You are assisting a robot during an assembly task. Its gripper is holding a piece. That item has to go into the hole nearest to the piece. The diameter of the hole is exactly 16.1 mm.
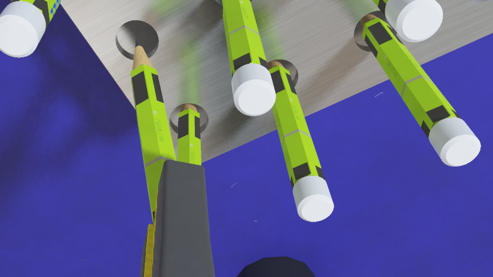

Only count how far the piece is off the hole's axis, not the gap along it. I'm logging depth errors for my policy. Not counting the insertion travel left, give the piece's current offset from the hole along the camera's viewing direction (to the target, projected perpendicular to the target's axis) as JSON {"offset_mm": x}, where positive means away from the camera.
{"offset_mm": -0.9}
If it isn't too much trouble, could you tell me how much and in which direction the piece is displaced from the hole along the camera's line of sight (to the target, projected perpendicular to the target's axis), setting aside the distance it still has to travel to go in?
0.9 mm toward the camera
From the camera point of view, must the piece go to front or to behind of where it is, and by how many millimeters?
To behind, 0.9 mm
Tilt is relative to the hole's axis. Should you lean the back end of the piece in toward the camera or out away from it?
toward
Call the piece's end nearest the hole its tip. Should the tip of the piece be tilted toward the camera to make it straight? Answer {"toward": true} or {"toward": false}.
{"toward": false}
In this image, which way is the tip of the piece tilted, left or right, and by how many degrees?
Left, 10 degrees
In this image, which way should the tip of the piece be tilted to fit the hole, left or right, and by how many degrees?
Right, 10 degrees
